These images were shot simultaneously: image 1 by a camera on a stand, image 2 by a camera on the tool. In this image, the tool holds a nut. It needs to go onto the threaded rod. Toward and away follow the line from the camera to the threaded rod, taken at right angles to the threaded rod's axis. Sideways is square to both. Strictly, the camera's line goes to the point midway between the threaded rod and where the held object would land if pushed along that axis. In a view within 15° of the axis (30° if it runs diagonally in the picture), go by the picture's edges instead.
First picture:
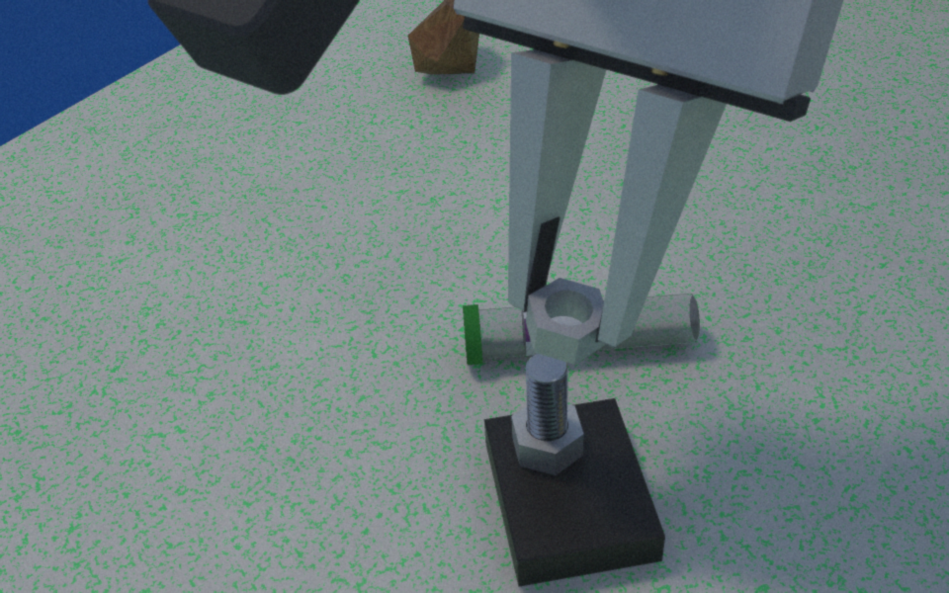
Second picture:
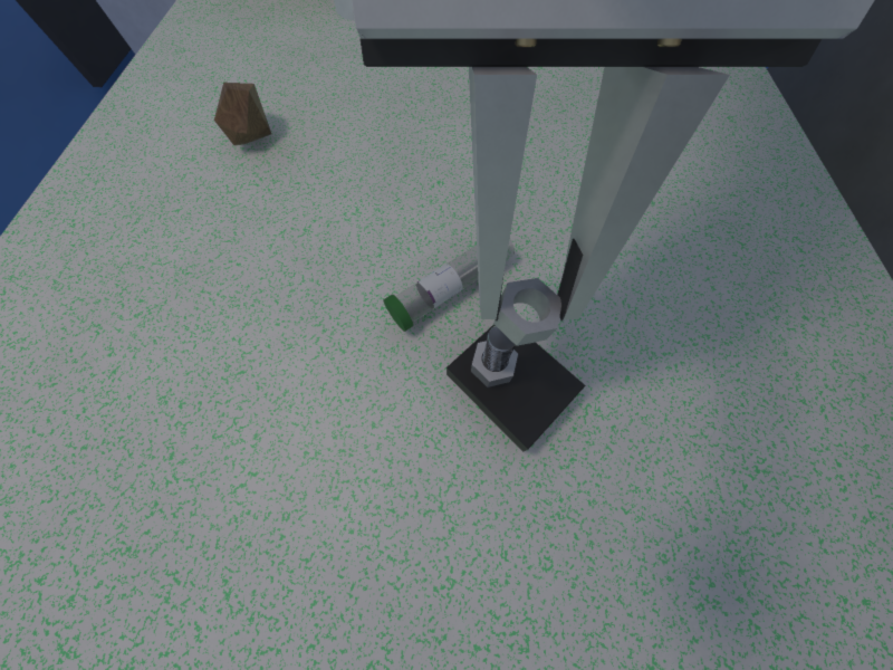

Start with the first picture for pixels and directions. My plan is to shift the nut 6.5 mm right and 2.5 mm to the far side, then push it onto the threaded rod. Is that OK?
Not yet. That move goes the wrong way. Tilt the nut's tail end 5° left and 4° to the far side, pivoting on its bottom. Move the nut 6.5 mm left and 2.5 mm to the far side. Then guide it straight on.
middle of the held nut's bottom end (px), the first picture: [565, 333]
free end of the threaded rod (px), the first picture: [546, 366]
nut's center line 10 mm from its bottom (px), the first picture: [567, 314]
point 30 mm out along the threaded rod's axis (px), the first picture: [546, 306]
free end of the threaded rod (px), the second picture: [502, 337]
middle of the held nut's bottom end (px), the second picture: [522, 318]
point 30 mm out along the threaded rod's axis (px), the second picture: [511, 310]
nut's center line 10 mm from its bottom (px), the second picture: [529, 308]
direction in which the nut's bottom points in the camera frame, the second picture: [-0.11, 0.40, 0.91]
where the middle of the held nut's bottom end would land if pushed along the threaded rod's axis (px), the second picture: [515, 335]
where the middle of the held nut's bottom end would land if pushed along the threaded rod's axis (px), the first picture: [564, 371]

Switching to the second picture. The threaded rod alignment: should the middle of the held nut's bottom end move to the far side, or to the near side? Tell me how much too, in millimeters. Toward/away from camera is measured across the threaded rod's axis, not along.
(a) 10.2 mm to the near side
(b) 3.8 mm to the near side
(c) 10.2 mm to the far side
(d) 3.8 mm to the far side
b
